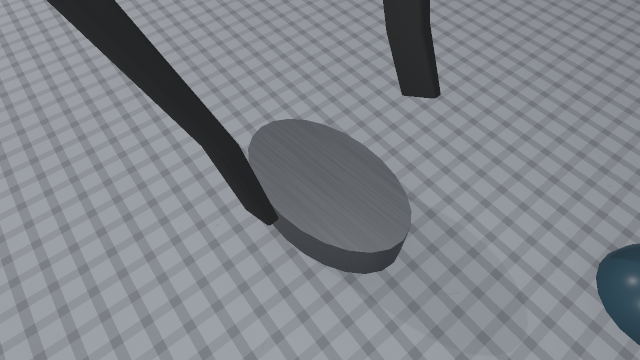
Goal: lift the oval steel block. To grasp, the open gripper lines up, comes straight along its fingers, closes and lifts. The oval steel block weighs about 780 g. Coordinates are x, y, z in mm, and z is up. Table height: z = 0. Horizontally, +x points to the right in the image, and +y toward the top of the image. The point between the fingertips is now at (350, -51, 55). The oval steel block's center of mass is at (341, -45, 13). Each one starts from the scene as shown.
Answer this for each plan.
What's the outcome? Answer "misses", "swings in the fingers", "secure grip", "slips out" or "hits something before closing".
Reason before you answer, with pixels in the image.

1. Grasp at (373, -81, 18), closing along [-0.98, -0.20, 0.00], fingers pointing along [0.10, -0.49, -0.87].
Open fingertips: (304, 274) and (488, 237)
Their height above the table: 18 mm
Way in: clear.
The fingers overlap it by 13 mm from their tips.
They meet a corner or a slope.
That's too steep for friction to hold.
Answer: slips out

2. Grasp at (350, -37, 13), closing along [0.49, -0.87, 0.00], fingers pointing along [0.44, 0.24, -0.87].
Open fingertips: (304, 125) and (390, 244)
Their height above the table: 13 mm
Way in: a finger hits the oval steel block at (273, 121).
Answer: hits something before closing

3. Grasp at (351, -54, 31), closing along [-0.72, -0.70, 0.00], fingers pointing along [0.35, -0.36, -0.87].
Open fingertips: (277, 246) and (406, 136)
Their height above the table: 31 mm
Way in: clear.
Between the pads: nothing. They close 2 mm short of it.
Answer: misses
